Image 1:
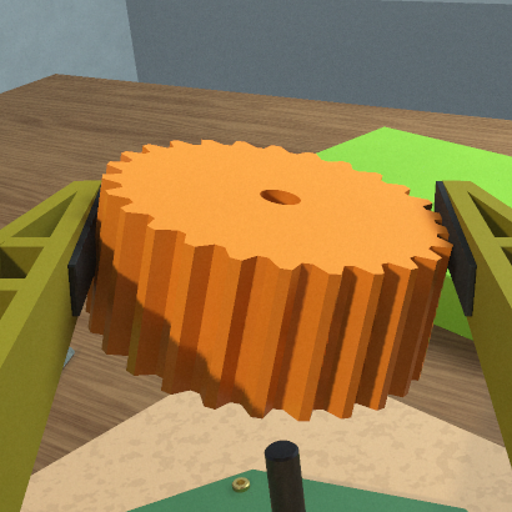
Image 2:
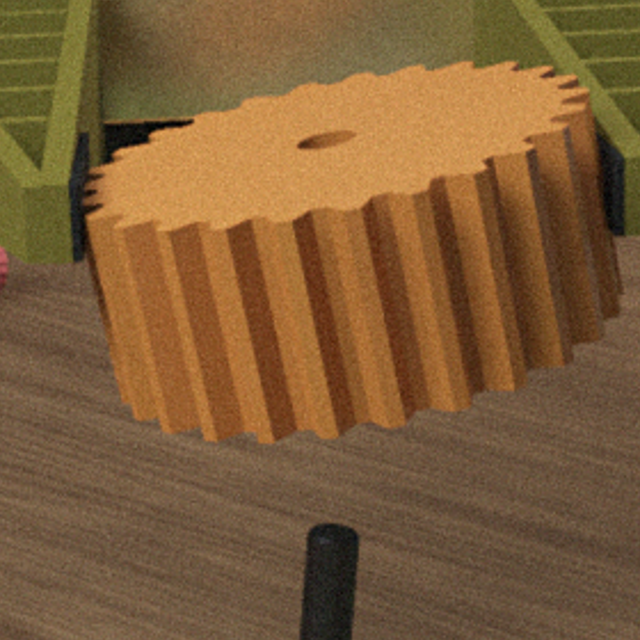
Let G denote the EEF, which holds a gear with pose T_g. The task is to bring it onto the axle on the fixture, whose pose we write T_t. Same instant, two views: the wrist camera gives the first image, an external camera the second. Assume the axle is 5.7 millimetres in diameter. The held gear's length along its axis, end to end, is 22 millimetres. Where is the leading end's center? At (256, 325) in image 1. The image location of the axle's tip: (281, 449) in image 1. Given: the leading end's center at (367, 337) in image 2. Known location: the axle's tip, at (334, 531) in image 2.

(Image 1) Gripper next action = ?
Tilt the gear's tail end 16° left, pivoting on its leading end. Shift the gear 1.6 mm right and 1.6 mm towards the camera. Then push it straight on.
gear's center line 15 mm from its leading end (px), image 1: (272, 238)
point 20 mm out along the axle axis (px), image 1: (268, 343)
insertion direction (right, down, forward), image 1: [0.10, 0.93, 0.36]
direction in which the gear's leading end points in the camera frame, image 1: [-0.17, 0.93, 0.32]
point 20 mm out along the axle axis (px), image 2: (348, 355)
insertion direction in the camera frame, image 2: [-0.05, 0.96, 0.27]
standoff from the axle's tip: 22.5 mm
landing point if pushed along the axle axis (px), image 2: (351, 537)
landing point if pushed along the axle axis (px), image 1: (270, 444)
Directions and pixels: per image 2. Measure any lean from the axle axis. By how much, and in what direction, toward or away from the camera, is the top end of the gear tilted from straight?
4° toward the camera
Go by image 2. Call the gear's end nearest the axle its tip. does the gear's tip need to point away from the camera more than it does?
no
